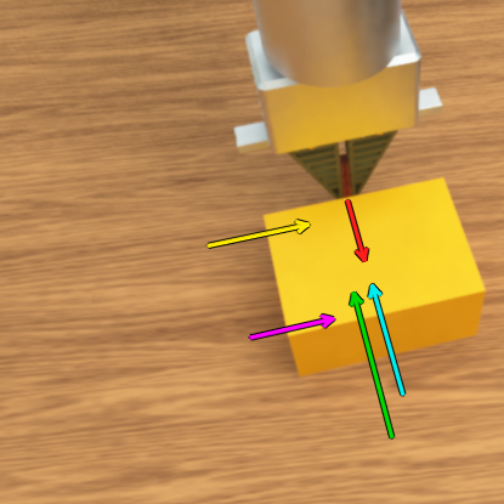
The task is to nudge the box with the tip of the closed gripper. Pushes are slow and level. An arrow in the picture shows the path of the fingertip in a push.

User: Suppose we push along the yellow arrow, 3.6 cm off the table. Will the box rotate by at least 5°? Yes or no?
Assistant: Yes
